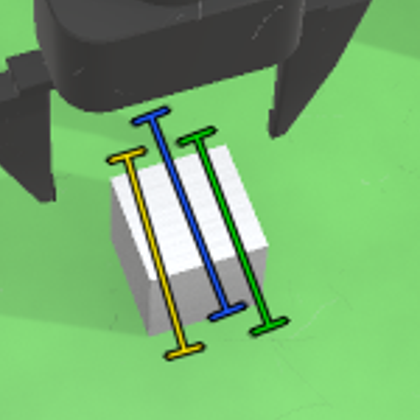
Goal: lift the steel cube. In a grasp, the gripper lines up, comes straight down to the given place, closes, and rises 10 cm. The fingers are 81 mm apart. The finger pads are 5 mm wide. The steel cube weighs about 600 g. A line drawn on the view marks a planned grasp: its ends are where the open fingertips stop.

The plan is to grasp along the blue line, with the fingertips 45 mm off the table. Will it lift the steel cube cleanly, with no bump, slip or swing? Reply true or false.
false
